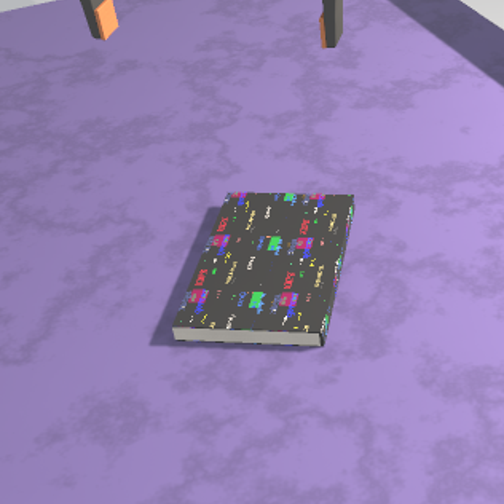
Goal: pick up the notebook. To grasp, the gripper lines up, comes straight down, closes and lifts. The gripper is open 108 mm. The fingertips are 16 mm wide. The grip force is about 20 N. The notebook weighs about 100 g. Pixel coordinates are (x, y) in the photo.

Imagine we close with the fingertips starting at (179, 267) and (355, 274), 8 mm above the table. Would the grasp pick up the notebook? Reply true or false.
true
